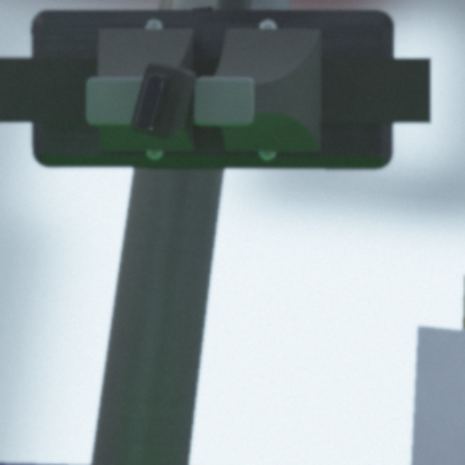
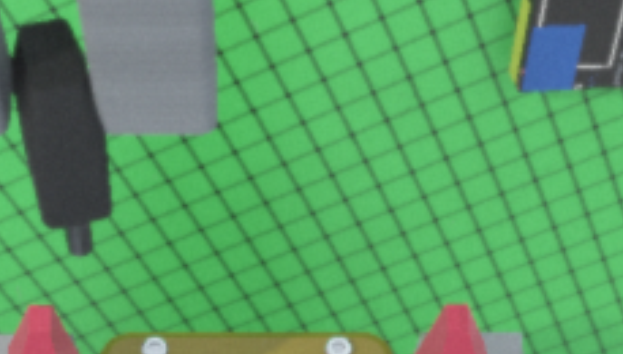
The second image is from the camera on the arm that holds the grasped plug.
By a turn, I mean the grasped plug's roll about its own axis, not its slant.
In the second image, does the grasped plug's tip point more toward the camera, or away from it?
away

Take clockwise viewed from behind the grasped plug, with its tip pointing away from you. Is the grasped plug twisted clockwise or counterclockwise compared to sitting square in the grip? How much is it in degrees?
15 deg counterclockwise

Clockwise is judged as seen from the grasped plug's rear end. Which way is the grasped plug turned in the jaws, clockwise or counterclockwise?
counterclockwise

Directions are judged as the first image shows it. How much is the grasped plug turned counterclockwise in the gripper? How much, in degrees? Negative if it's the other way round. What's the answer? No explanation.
-15
